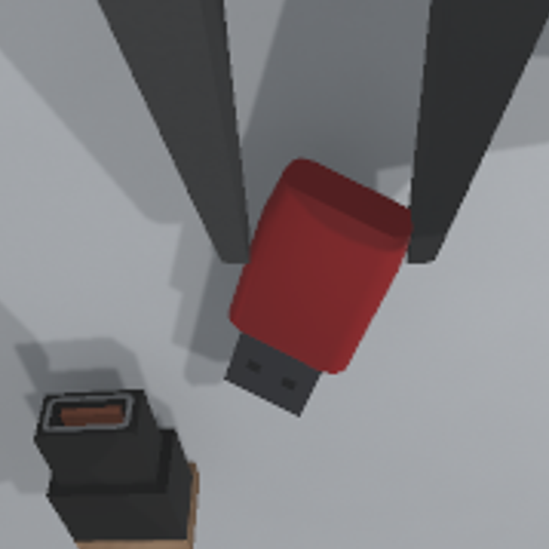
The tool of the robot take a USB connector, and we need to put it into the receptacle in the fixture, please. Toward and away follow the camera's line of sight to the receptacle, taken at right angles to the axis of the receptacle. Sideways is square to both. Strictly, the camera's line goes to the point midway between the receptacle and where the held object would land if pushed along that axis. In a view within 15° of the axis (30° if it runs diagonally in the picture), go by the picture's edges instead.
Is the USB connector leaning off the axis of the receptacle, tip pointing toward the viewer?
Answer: No
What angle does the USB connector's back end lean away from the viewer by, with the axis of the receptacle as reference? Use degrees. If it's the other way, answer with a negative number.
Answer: -9
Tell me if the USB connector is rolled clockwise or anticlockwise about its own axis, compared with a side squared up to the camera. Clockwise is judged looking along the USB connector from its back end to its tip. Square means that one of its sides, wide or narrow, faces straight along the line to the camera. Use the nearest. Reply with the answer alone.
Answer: Clockwise
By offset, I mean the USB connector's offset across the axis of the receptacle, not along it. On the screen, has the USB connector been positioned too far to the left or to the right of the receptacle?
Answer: It has been positioned too far to the right.
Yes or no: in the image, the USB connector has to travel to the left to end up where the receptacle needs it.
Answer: Yes
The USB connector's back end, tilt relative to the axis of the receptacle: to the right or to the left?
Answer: Right
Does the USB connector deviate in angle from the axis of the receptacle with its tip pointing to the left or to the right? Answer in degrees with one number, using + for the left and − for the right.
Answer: +20
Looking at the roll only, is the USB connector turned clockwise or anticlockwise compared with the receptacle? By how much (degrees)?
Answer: 20 degrees clockwise
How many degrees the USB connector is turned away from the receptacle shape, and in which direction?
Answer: 20° clockwise
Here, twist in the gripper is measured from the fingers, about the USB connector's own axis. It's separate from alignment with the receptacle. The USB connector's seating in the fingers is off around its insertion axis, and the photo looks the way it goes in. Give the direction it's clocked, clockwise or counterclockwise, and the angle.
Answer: clockwise, 21°
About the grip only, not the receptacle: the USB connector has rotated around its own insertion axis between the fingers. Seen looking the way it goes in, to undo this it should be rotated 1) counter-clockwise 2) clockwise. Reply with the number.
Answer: 1
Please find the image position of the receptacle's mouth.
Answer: (87, 412)
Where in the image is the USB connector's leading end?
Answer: (266, 388)
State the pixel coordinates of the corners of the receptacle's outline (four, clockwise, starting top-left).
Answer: (53, 402), (128, 398), (124, 423), (47, 427)
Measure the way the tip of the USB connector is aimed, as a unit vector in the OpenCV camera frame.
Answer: [-0.31, 0.55, 0.78]
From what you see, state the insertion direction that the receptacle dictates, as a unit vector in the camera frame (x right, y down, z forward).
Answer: [0.06, 0.59, 0.81]
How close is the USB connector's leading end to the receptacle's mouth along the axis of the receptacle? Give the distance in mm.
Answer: 2.9 mm
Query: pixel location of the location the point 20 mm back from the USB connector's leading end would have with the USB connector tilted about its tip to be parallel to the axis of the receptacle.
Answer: (247, 287)
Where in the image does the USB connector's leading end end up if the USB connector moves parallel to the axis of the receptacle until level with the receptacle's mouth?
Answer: (269, 401)
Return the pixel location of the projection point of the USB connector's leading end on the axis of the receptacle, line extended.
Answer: (82, 401)
